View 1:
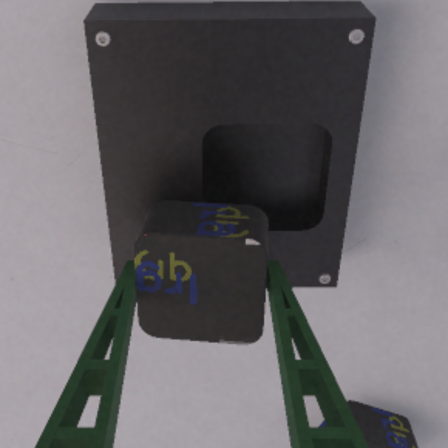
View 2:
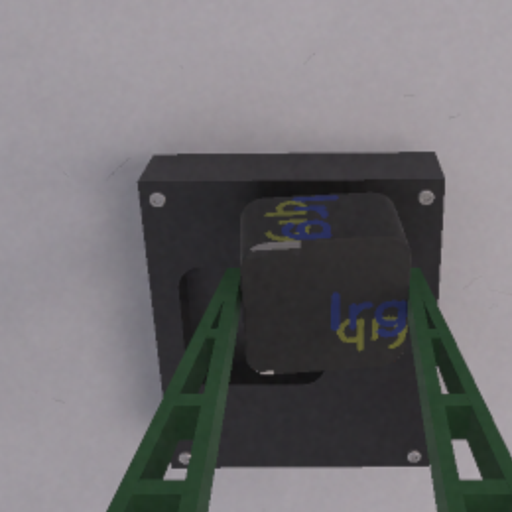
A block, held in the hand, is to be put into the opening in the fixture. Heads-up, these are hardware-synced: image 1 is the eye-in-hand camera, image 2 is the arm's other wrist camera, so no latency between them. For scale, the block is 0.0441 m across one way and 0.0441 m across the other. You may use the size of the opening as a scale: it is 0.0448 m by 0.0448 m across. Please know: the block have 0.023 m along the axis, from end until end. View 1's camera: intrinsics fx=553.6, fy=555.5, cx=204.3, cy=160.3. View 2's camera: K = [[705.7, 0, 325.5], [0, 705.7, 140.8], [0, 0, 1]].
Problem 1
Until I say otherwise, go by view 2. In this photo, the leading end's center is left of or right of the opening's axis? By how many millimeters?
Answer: right, 18 mm
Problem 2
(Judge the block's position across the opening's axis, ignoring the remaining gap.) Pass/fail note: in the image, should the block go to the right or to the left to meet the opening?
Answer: To the left
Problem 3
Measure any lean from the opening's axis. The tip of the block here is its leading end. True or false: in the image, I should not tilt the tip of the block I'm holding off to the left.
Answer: True
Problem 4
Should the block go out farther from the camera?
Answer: Yes
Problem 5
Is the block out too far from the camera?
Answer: No
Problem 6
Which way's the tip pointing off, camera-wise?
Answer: Toward the camera.
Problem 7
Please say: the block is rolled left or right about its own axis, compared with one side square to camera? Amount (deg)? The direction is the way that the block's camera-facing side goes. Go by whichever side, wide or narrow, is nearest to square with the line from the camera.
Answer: right, 8°
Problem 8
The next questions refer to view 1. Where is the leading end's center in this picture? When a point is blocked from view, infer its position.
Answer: [207, 253]
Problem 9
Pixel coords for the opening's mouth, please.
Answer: [265, 180]
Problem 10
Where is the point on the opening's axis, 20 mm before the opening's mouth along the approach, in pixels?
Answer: [270, 213]
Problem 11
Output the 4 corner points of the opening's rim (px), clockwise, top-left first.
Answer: [201, 124], [334, 123], [321, 230], [203, 231]
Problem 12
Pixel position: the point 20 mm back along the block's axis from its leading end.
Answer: [200, 287]
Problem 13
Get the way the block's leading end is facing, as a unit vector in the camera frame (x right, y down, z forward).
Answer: [0.11, -0.42, 0.90]
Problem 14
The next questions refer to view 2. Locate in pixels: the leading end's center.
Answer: [318, 258]
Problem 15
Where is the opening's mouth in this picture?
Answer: [253, 328]
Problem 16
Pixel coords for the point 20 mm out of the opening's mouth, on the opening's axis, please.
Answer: [246, 370]
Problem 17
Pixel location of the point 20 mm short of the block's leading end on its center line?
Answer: [325, 303]
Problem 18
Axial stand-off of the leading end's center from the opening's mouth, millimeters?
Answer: 6 mm
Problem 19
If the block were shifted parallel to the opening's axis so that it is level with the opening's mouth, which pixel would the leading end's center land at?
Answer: [318, 248]
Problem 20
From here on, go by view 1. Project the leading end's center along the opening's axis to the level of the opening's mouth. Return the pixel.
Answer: [206, 244]
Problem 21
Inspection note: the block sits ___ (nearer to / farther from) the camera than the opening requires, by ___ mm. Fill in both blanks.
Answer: Farther from, 26 mm
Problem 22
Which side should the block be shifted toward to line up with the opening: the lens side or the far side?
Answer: the lens side
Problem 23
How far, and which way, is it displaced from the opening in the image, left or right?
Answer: 23 mm left
